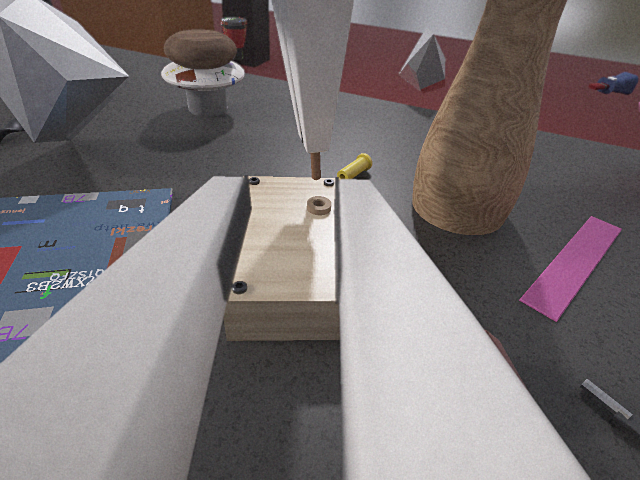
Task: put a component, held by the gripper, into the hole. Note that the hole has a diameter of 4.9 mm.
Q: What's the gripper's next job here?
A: Tilt the component's upper end 5° right, pivoting on its lower end. Shift the component 2 mm right and 9 mm toward the camera. Then slide it straight in.
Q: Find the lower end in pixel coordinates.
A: (316, 178)
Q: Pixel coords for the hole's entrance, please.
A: (319, 202)
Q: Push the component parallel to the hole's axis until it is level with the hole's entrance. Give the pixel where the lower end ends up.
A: (315, 191)
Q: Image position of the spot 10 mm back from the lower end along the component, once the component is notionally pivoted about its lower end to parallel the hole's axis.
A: (317, 158)
